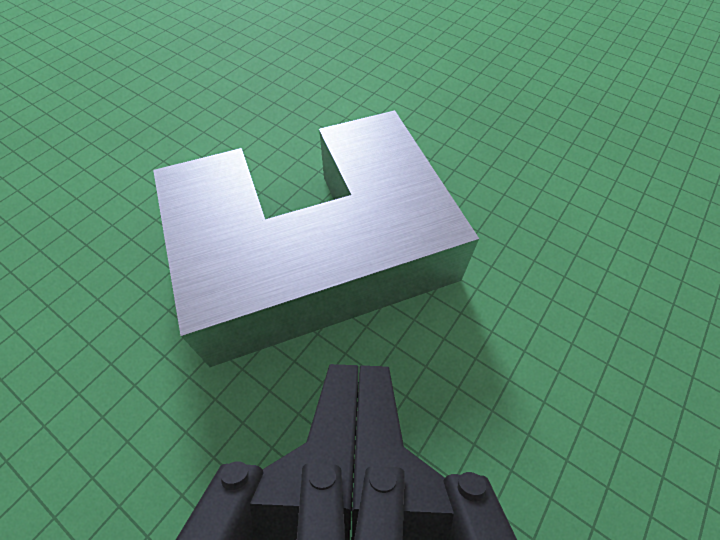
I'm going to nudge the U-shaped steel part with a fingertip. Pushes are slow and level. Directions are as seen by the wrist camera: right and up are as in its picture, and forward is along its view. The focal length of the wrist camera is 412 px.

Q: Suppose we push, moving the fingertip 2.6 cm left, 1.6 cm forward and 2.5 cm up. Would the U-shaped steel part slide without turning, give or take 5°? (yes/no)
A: no
